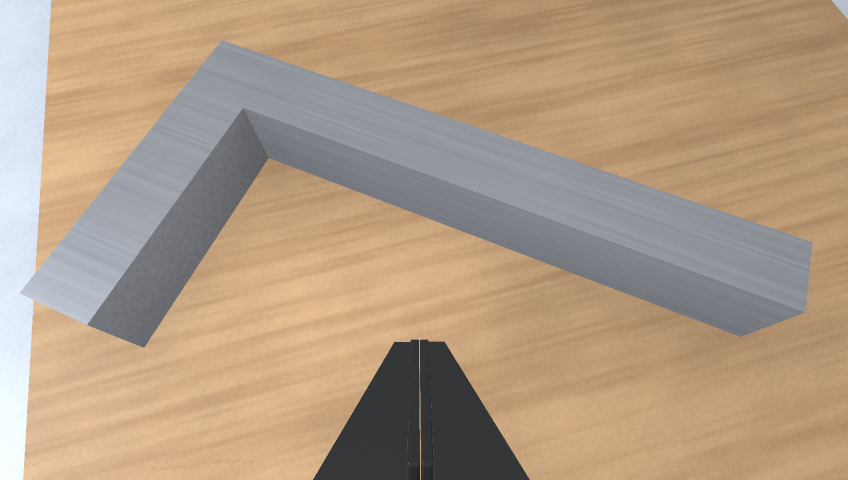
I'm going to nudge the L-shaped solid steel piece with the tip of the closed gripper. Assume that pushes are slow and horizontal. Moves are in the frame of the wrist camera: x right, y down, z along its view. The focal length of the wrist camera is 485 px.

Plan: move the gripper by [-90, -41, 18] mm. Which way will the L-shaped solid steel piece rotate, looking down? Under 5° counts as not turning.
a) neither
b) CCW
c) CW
c

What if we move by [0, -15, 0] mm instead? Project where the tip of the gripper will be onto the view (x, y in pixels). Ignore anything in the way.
[419, 303]

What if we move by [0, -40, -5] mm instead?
[419, 199]
